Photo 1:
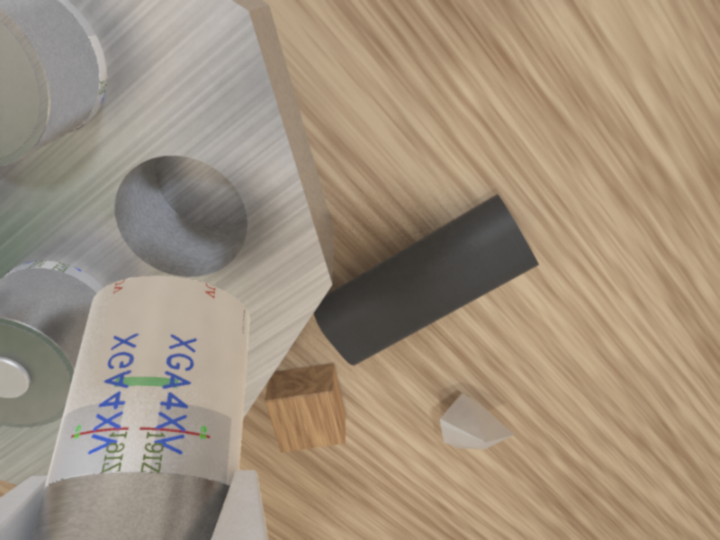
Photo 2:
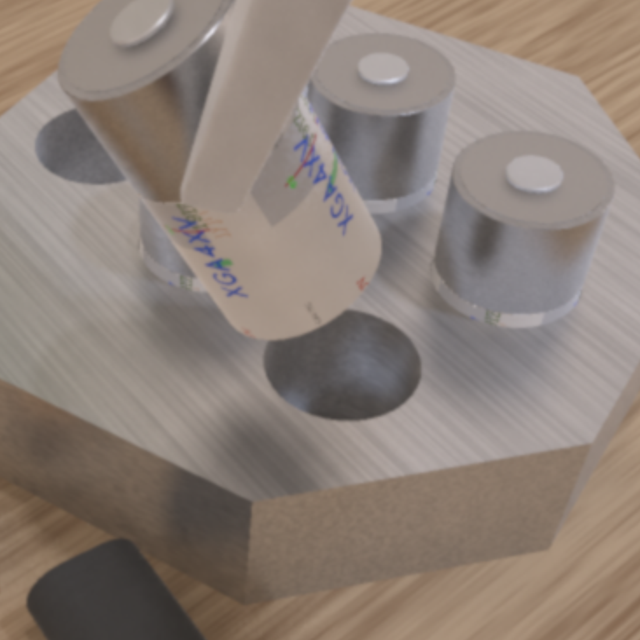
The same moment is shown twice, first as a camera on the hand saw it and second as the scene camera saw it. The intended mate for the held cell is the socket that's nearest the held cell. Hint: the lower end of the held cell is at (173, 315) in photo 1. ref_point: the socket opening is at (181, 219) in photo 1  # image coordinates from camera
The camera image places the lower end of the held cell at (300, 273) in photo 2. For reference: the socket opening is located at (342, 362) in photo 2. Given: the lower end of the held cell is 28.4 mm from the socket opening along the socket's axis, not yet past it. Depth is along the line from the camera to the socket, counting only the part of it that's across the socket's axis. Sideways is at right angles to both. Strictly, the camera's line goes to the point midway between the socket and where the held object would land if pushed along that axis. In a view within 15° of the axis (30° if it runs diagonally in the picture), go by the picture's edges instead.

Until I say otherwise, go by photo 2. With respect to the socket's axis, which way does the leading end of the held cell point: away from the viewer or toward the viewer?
away

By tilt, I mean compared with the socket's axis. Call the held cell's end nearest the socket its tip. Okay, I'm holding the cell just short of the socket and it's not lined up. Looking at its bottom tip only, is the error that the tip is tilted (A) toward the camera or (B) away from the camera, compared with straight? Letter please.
B

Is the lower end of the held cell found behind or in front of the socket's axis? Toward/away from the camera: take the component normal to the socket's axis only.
in front

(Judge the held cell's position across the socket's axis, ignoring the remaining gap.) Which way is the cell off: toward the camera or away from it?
Toward the camera, 5.5 mm.

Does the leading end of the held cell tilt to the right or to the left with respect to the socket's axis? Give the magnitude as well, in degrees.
28 degrees right
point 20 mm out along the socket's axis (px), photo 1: (158, 253)
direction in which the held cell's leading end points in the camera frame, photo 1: [-0.05, -0.83, 0.56]
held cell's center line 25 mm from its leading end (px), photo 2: (243, 182)
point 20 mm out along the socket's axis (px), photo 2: (352, 292)
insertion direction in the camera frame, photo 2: [0.03, 0.62, 0.79]
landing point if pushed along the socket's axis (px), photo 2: (290, 375)
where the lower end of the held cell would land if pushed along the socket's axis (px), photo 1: (203, 258)
